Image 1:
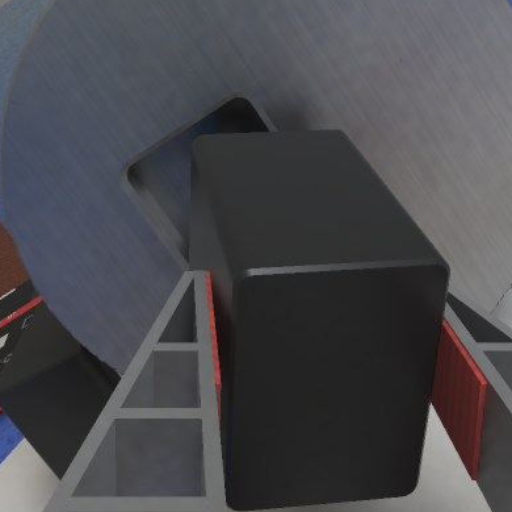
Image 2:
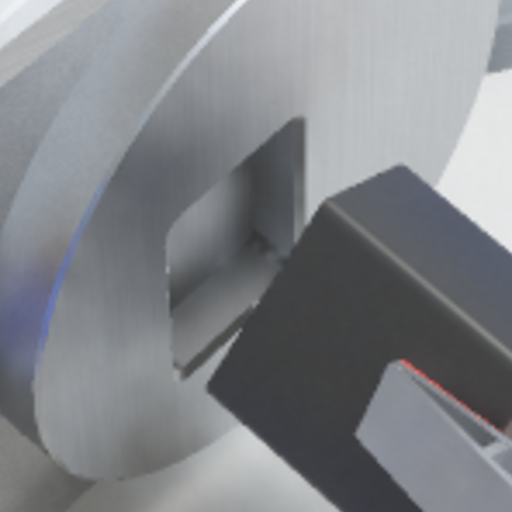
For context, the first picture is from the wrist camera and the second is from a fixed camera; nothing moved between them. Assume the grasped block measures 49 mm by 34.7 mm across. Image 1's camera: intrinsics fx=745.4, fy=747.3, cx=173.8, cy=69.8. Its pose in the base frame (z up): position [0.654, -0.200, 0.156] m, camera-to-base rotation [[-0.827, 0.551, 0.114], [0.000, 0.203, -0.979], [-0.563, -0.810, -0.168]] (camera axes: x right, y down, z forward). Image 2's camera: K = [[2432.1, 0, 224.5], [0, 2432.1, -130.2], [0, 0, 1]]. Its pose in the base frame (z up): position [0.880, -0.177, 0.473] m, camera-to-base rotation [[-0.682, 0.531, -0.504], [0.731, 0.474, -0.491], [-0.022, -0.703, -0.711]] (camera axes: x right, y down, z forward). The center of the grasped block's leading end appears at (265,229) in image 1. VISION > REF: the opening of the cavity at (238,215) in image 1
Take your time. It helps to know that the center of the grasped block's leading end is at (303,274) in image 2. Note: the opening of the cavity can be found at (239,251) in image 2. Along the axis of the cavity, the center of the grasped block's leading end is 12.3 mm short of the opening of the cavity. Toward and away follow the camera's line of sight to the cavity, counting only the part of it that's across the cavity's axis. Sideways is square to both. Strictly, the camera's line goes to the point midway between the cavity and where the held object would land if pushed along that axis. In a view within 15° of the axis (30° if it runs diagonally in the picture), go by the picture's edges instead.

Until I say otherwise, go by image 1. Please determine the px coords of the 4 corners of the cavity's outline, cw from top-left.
(120,173), (243,93), (354,255), (234,329)

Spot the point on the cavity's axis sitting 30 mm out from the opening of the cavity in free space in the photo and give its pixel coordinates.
(251,273)

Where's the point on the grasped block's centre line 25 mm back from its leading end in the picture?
(293,297)

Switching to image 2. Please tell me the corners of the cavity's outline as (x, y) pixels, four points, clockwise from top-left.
(170,229), (300,116), (300,270), (180,380)

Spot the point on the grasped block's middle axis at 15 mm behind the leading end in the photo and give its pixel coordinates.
(362,325)

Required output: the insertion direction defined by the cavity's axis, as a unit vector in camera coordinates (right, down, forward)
[-0.73, -0.47, 0.49]

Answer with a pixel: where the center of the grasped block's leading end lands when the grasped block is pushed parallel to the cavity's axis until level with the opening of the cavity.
(256,239)

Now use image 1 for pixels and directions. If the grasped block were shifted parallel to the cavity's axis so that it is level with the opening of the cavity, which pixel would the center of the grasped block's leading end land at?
(259,208)

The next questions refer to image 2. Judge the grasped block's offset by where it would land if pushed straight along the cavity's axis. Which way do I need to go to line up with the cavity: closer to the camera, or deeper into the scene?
Closer to the camera.

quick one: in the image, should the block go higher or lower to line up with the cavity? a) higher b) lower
b

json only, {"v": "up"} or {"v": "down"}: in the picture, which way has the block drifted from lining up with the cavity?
{"v": "up"}

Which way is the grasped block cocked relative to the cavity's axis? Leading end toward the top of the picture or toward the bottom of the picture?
up

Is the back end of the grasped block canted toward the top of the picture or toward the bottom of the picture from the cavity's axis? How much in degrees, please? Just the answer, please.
down, 4°

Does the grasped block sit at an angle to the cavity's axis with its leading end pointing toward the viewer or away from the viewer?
toward

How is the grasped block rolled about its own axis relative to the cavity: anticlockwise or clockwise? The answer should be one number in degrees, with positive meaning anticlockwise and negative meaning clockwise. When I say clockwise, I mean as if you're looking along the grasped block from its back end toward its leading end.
-34

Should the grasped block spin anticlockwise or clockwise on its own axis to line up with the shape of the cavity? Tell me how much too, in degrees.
anticlockwise, 34°

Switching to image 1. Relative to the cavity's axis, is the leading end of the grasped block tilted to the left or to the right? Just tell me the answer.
left
